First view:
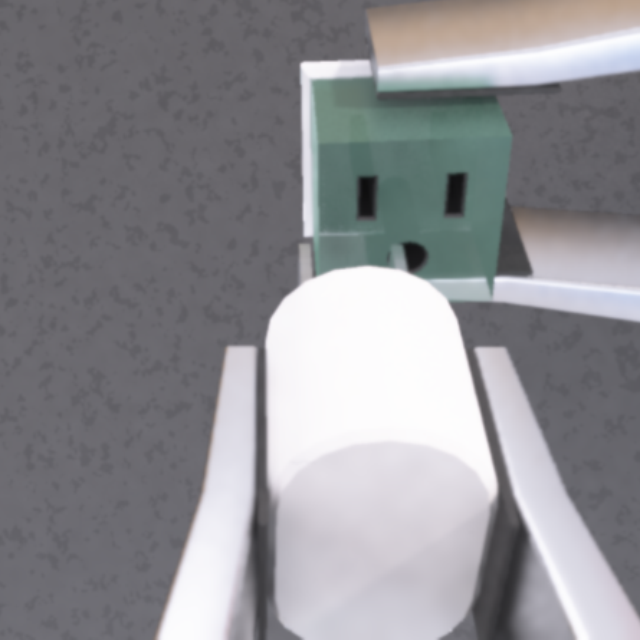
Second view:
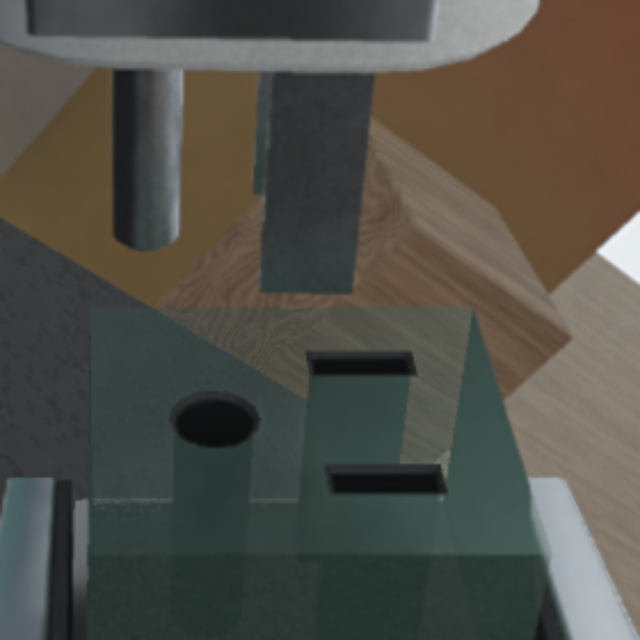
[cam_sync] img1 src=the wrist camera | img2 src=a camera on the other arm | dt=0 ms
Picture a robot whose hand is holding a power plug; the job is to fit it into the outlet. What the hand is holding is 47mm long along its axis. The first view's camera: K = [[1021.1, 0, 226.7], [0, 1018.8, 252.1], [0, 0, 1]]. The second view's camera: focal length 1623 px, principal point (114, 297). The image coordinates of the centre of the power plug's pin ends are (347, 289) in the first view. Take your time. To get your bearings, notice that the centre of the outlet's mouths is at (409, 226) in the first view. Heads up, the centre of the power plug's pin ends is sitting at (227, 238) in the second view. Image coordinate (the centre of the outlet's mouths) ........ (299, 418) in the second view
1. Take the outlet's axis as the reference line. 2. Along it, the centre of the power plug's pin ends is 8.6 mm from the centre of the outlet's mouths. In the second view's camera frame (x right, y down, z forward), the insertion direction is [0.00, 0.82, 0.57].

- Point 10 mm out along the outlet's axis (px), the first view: (418, 266)
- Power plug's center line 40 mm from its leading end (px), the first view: (372, 509)
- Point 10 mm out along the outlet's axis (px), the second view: (308, 301)
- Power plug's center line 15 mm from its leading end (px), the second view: (236, 48)
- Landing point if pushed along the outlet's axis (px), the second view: (222, 335)
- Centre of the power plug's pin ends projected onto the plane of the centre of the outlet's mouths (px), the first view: (343, 254)
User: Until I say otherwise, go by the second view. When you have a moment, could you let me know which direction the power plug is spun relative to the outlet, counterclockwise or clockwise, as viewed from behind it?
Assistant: Clockwise
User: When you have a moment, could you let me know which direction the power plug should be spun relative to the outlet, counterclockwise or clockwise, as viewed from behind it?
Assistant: Counterclockwise
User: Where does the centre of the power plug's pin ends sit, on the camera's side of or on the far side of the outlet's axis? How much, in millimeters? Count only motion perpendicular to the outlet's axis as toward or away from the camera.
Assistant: Far side, 9.1 mm
